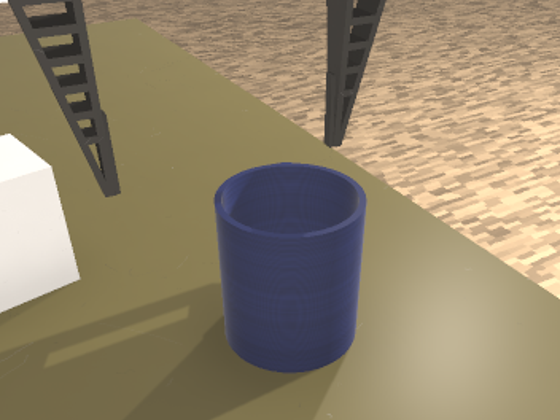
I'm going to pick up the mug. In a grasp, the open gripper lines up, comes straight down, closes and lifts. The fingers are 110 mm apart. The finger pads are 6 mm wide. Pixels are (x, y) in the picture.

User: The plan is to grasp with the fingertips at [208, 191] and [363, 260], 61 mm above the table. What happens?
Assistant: It's held firmly, and lifts cleanly.
